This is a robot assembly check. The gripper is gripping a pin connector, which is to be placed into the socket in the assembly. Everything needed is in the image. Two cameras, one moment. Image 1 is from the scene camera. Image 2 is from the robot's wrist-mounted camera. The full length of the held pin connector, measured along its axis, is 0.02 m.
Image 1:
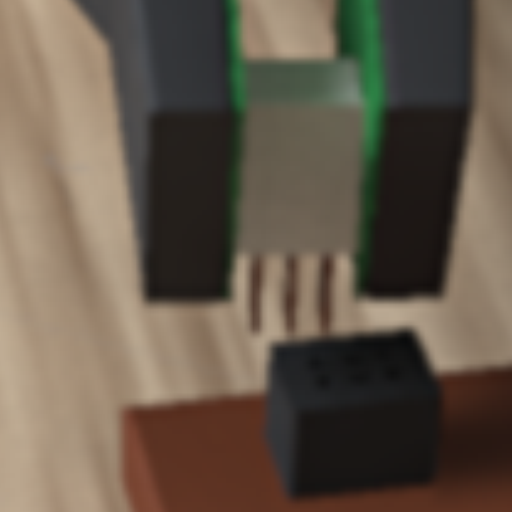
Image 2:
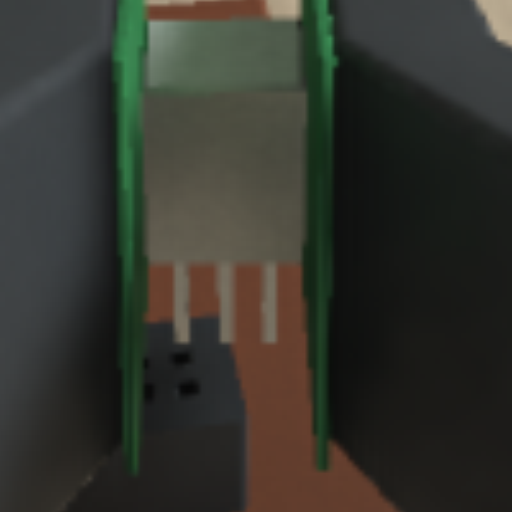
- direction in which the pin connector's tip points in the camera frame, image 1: [0.03, 0.76, 0.65]
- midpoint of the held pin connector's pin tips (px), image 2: (225, 322)
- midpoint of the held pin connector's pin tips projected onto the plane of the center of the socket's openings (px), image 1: (286, 370)
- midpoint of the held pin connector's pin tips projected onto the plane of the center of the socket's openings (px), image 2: (226, 374)
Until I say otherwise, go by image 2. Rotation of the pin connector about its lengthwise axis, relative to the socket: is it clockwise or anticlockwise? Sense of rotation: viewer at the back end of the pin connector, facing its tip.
clockwise
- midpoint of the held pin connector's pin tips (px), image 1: (288, 320)
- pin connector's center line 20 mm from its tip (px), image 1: (298, 83)
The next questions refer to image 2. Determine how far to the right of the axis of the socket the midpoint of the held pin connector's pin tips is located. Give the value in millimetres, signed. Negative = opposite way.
5
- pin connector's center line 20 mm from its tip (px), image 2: (223, 58)
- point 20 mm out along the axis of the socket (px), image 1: (368, 137)
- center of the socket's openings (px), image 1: (354, 367)
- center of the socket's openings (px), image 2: (141, 377)
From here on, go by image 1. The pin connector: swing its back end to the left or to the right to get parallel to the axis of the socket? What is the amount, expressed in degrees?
0°
